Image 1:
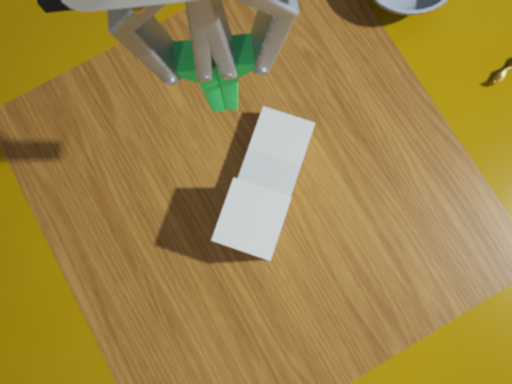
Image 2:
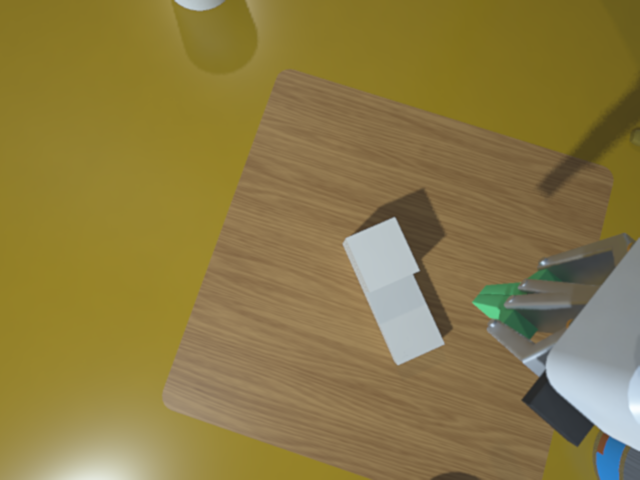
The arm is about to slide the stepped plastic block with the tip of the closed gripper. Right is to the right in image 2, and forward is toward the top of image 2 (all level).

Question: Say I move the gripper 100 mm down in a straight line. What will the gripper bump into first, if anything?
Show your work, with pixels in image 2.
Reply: Path of the gripper's tip: [488, 301] to [437, 296]
Height above the table: 122 mm to 22 mm
Nothing is in the way.
Answer: Nothing
